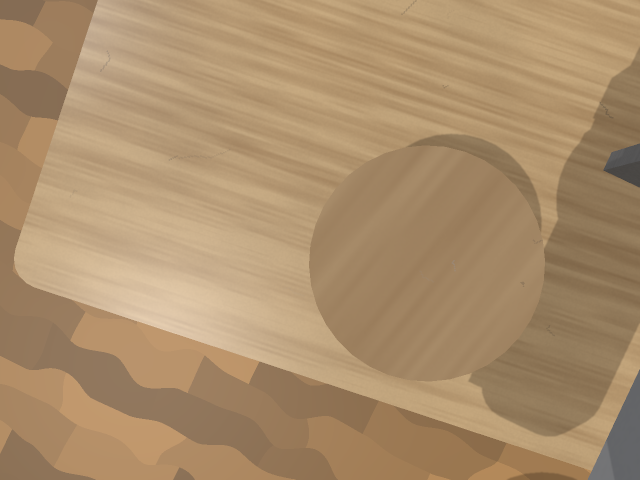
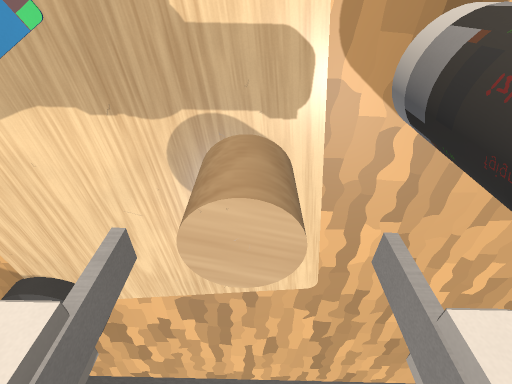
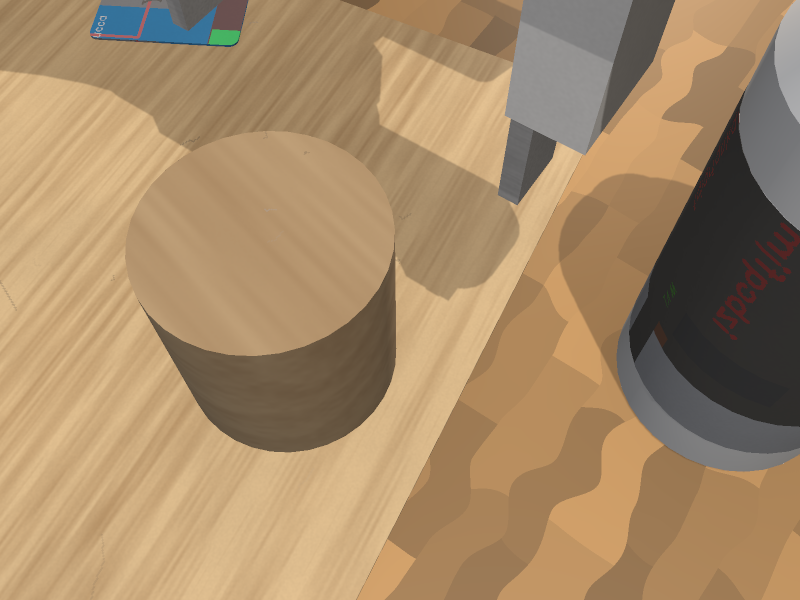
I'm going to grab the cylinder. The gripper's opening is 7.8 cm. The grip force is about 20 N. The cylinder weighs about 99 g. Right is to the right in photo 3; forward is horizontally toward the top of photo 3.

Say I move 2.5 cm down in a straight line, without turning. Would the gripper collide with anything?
No
